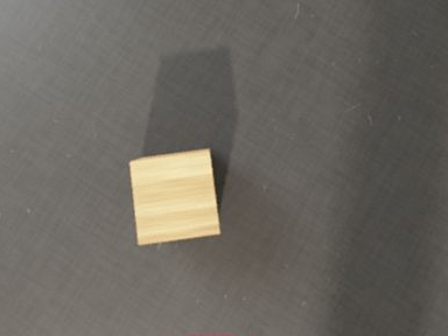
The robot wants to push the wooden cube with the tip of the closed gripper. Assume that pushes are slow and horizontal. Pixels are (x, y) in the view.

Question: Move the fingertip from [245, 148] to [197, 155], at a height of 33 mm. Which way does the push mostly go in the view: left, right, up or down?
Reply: left

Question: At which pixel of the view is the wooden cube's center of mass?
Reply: [177, 192]

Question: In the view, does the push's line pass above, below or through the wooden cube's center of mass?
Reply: Above it

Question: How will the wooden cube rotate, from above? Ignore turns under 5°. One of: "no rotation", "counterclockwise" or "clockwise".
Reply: counterclockwise
